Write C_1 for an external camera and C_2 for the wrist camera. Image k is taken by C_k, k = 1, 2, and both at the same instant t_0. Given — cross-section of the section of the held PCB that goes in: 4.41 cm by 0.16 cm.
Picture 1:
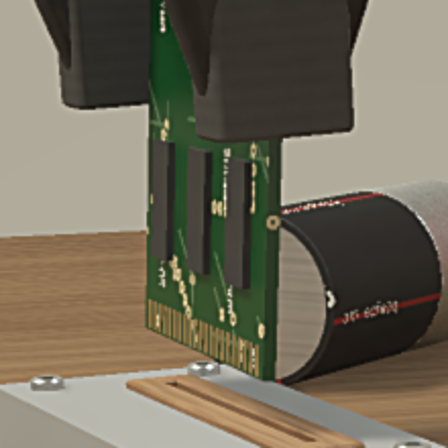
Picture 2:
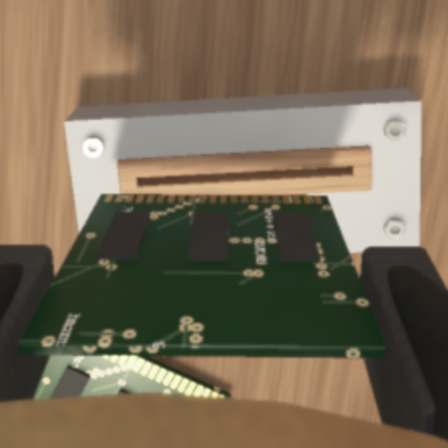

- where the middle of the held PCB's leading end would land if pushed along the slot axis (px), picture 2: (214, 184)
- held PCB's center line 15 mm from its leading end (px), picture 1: (209, 229)
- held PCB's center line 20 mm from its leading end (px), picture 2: (209, 250)

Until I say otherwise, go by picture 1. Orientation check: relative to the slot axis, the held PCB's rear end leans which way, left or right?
right

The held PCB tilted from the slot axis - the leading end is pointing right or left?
left

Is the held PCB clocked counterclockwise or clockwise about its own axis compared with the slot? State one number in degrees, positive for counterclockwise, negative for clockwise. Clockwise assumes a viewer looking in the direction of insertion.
-4

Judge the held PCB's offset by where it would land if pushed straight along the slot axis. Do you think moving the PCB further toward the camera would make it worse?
No

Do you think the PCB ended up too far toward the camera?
No
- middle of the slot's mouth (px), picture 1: (238, 409)
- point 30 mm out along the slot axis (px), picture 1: (231, 156)
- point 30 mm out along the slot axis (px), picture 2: (248, 262)
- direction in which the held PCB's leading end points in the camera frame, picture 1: [-0.04, 0.96, 0.28]
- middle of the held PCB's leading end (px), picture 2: (213, 197)
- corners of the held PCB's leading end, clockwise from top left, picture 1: (146, 329), (158, 328), (274, 381), (261, 382)
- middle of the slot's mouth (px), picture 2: (244, 176)
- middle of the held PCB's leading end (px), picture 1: (206, 353)
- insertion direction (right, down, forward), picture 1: [0.01, 0.95, 0.30]
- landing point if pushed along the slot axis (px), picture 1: (208, 401)

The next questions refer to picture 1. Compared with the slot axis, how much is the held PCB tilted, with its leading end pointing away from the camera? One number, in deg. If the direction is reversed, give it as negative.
-1
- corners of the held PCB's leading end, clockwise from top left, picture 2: (102, 193), (325, 194), (325, 202), (103, 200)
